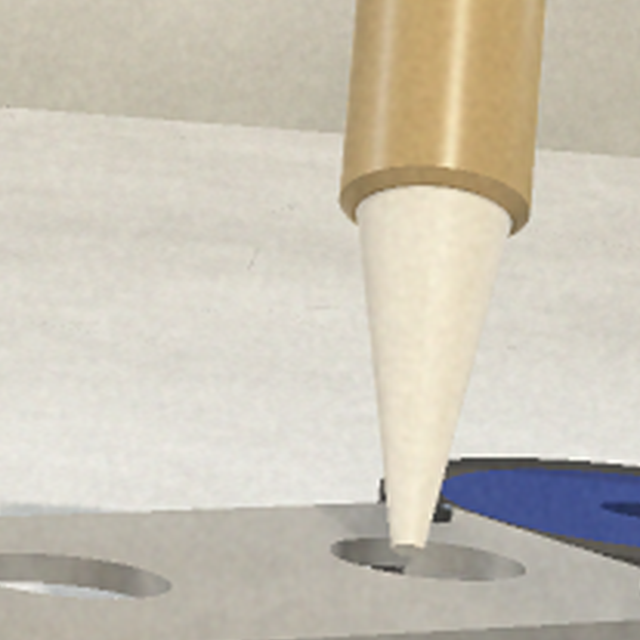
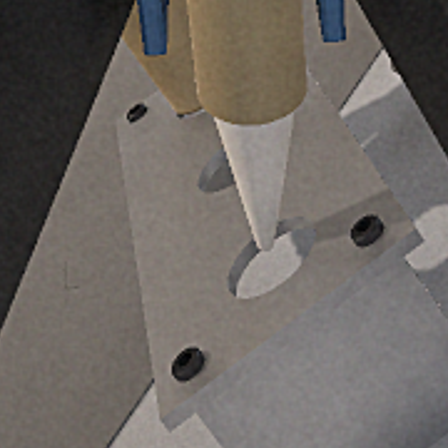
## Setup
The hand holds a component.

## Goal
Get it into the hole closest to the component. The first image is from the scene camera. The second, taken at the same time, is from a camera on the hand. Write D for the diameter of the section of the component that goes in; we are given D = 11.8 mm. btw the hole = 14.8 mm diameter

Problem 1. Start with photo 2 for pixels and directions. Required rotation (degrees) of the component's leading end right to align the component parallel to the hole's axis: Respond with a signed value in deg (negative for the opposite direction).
22
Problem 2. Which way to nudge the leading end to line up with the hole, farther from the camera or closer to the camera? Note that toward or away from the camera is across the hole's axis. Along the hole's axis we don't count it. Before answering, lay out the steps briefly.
Photo 2: leading end at [265, 245], hole at [271, 256]
Photo 1: leading end at [407, 549], hole at [427, 559]
Let g be the gap along the axis, d the offset away from photo 2's camera, and s the offset to the right in photo 2
s ≈ 0.3 mm
In photo 2 it looks 1.6 mm out along the axis: 0.88 g + 0.47 d = 1.6
In photo 1 it looks -1.6 mm across the axis (right is positive): -0.66 d - 0.75 s = -1.6
Solving: g = 0.7 mm, d = 2.1 mm
So: closer
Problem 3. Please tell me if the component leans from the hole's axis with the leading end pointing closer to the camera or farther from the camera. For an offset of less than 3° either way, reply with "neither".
farther
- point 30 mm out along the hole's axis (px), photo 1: [472, 160]
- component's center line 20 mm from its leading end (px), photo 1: [427, 303]
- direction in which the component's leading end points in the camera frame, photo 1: [-0.06, 0.92, -0.38]
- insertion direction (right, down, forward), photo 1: [-0.12, 0.98, 0.18]
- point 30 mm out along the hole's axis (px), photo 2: [149, 89]
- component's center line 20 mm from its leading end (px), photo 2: [256, 134]
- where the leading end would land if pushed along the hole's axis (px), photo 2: [268, 249]
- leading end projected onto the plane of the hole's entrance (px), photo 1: [406, 560]
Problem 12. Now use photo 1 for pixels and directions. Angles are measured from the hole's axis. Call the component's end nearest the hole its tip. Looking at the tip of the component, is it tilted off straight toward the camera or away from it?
Toward
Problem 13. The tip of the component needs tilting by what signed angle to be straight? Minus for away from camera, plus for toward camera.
-32°
